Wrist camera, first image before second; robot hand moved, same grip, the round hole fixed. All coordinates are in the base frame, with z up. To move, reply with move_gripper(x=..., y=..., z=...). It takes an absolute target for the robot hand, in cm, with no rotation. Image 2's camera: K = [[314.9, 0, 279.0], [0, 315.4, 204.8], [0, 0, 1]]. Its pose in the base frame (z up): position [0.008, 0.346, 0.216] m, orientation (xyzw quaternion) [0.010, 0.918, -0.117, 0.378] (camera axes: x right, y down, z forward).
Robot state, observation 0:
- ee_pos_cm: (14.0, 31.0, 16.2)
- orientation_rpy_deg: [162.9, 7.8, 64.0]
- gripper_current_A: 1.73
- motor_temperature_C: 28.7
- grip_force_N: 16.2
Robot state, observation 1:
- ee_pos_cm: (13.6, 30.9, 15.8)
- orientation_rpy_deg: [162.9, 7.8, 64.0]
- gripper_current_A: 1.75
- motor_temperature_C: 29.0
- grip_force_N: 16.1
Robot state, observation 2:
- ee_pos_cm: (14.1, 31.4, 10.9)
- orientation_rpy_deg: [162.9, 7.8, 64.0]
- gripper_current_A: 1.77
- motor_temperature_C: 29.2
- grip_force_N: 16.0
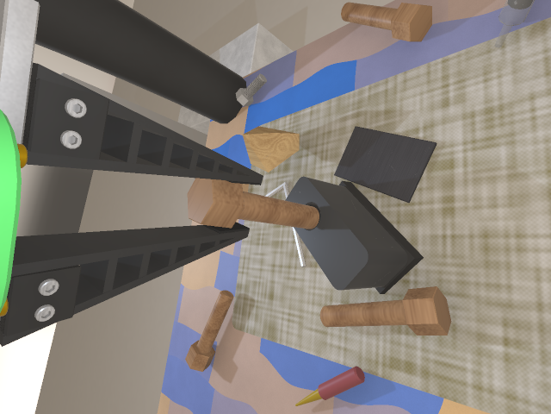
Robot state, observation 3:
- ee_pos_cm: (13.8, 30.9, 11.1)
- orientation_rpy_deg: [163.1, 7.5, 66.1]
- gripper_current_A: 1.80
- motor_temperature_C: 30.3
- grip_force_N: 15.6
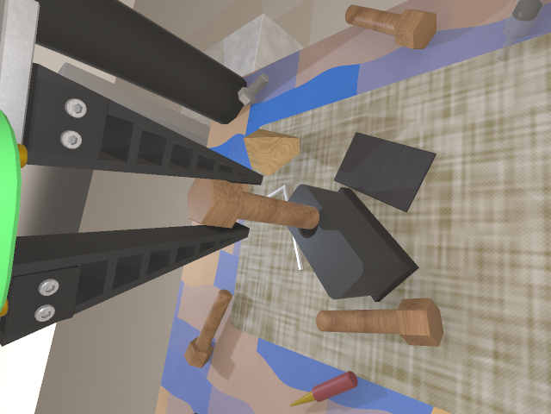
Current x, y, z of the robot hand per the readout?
(13.8, 30.9, 11.1)
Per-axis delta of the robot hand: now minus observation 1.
(0.2, 0.0, -4.7)
